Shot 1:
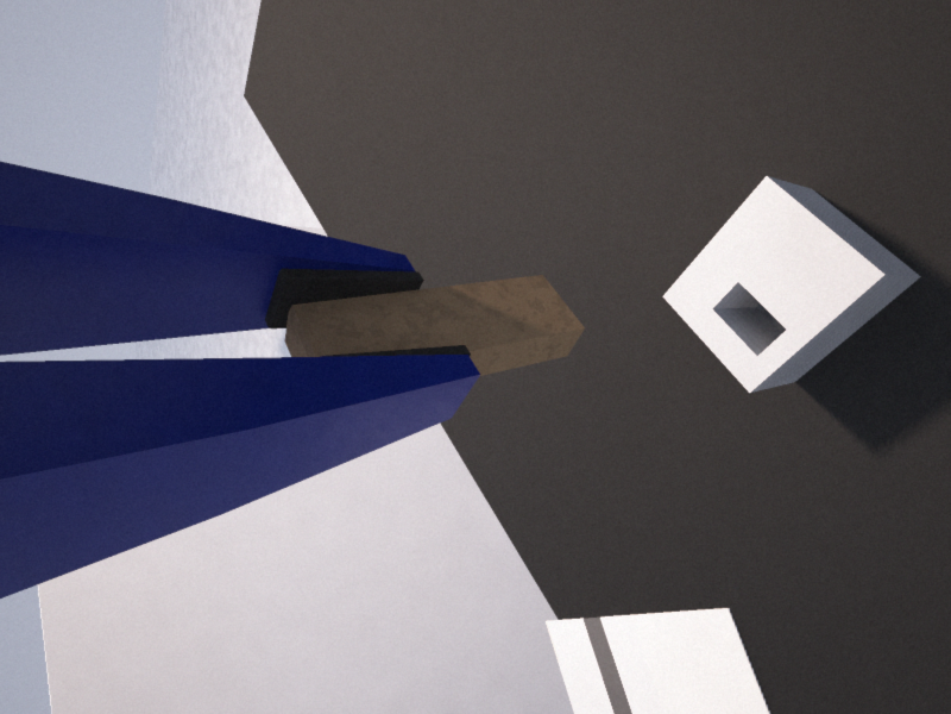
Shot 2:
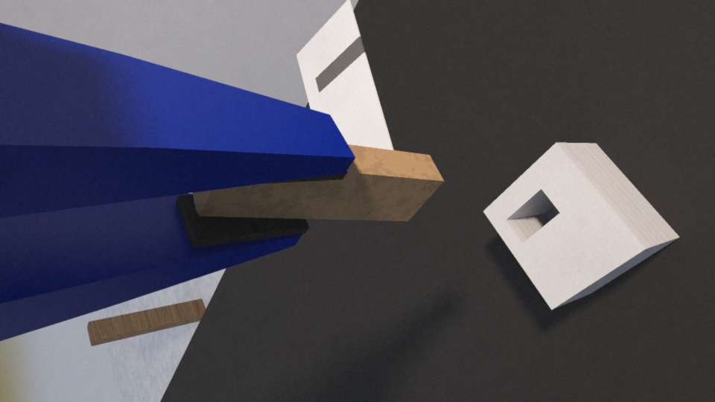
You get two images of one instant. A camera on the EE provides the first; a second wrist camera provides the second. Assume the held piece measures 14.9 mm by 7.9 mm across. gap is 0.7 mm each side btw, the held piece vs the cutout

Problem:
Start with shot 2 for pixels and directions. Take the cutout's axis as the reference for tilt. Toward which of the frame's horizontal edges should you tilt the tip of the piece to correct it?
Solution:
Toward the top edge

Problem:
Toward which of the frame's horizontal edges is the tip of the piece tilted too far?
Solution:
Toward the bottom edge

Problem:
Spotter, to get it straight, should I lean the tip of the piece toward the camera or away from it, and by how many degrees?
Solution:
Away from the camera, 4.5°

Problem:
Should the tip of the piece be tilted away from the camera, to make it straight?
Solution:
Yes

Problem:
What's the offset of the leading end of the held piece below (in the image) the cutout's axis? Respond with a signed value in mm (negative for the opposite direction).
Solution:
-11.0

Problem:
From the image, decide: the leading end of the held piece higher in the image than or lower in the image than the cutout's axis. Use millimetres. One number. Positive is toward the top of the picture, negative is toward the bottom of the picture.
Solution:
11.0

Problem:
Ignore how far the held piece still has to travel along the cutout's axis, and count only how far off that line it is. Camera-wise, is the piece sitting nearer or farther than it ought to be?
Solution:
nearer

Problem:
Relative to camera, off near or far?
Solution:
Near
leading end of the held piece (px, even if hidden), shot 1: (557, 314)
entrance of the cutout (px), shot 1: (747, 318)
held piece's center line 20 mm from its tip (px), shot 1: (474, 329)
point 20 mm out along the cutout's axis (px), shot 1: (705, 321)
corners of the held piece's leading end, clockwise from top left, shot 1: (546, 279), (583, 327), (569, 349), (534, 302)
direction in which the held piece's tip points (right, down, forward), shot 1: [0.82, -0.17, 0.55]
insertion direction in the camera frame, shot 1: [0.77, -0.07, 0.64]
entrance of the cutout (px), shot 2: (531, 216)
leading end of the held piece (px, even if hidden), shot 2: (421, 189)
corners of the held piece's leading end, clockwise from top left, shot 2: (431, 160), (443, 181), (410, 216), (401, 196)
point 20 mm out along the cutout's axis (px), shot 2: (494, 222)
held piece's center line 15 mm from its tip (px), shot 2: (369, 185)
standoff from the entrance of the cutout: 54.8 mm
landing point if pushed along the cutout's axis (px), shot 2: (541, 179)
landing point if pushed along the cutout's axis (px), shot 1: (701, 309)

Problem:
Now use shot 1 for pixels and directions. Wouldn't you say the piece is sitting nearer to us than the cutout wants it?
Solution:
No

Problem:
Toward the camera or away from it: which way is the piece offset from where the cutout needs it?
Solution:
Away
